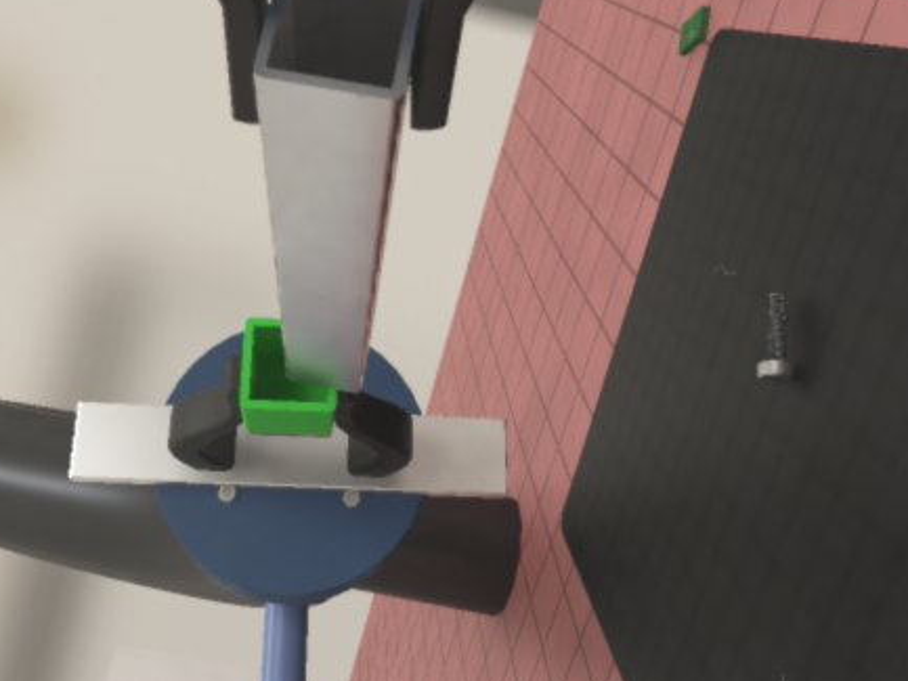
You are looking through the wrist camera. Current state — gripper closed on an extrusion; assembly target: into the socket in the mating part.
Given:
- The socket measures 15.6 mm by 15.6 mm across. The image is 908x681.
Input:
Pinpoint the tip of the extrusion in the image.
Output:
(330, 351)
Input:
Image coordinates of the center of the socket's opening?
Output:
(289, 363)
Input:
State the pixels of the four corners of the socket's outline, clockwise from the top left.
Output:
(253, 325), (330, 328), (327, 403), (248, 399)
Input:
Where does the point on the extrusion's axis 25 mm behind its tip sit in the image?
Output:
(331, 309)
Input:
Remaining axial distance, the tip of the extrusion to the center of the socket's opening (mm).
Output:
2.0 mm
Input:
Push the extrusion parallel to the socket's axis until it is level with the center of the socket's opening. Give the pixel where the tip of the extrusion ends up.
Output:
(329, 354)
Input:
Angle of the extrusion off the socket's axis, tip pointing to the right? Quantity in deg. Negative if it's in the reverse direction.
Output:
+1
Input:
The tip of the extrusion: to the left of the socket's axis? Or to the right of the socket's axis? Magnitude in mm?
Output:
7.9 mm right
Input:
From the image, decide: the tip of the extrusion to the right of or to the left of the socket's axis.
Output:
Right
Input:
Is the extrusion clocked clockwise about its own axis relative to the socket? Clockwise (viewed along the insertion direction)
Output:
Yes
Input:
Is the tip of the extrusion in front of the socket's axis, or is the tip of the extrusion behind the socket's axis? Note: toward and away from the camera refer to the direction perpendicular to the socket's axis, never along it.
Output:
Behind
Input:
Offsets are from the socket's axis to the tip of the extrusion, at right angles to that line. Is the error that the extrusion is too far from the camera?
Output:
Yes
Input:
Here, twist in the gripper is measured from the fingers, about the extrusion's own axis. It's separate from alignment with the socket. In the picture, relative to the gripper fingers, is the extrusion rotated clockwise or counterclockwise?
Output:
It's rotated clockwise.
